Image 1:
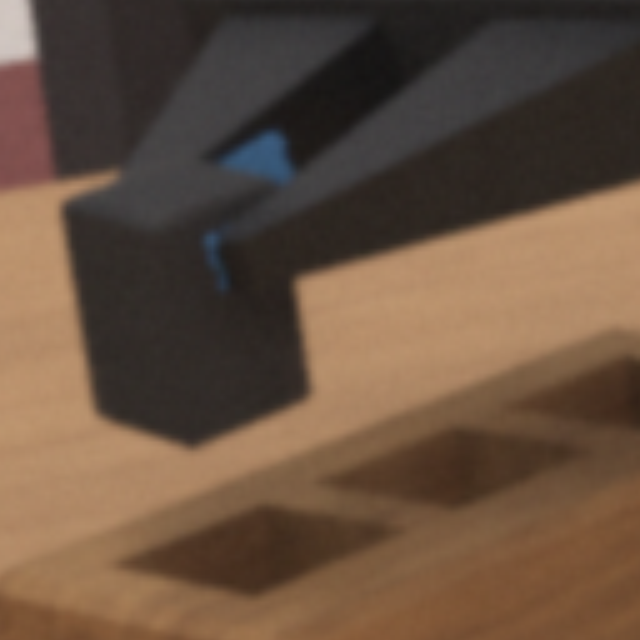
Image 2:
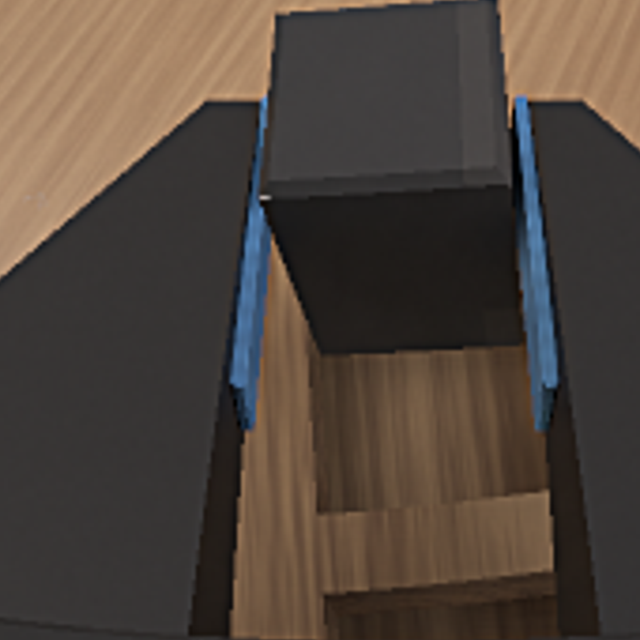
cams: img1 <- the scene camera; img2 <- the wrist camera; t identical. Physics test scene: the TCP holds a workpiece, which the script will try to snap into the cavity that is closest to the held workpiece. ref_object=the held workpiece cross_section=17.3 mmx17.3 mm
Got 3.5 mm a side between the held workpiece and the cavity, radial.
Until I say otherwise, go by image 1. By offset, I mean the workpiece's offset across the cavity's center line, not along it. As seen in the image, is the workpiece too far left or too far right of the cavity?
Too far left

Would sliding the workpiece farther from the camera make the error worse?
No

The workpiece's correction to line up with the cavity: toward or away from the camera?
Away

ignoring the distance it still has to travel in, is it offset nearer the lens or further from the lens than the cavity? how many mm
nearer the lens, 3.0 mm

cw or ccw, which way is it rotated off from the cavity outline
cw

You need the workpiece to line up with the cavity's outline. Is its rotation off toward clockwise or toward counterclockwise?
It's off toward clockwise.

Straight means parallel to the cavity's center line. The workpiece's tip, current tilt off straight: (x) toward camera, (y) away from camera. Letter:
y
